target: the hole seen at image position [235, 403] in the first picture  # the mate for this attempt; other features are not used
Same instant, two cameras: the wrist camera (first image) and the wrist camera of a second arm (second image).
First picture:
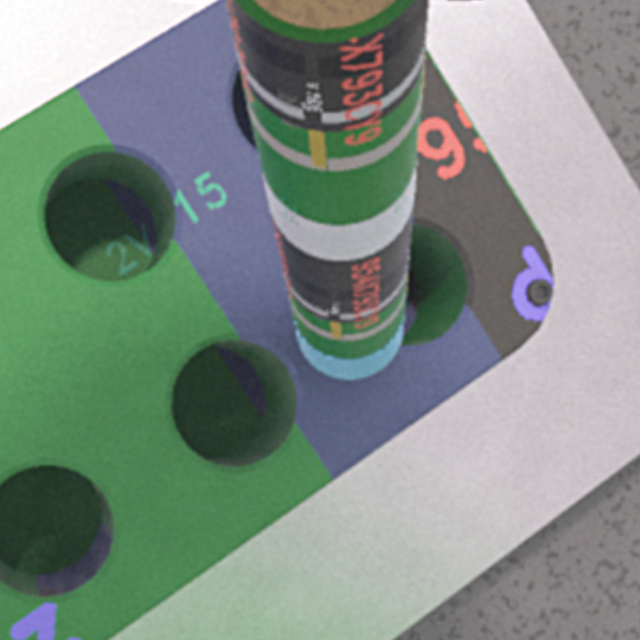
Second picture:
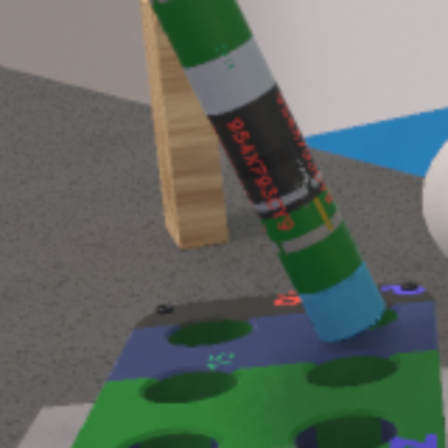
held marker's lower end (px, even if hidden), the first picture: (349, 329)
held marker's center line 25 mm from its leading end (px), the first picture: (346, 275)
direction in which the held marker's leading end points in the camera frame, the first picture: [0.00, 0.23, 0.97]
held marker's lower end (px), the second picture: (354, 324)
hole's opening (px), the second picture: (351, 368)
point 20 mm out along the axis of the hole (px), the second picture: (341, 269)
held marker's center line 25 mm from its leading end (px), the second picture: (302, 221)
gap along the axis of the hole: 2.4 mm
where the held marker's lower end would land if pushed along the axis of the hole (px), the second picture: (355, 335)
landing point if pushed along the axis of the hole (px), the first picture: (345, 330)

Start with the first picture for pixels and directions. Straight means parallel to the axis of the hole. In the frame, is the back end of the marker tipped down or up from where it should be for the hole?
up

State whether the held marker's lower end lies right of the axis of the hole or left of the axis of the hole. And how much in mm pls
15.8 mm right

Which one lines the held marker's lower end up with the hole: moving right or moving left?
left

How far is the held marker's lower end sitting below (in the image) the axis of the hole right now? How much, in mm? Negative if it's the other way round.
-10.4

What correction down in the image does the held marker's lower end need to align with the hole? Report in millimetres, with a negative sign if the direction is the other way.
+10.4

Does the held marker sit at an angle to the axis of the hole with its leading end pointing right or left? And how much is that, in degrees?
15 degrees right

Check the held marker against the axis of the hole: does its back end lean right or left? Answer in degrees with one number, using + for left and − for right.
+15

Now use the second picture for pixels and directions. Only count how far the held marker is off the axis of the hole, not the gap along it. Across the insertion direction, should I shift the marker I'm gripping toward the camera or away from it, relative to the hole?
I should shift it toward the camera.

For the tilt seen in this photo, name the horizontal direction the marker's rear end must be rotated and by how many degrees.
Right, 19°
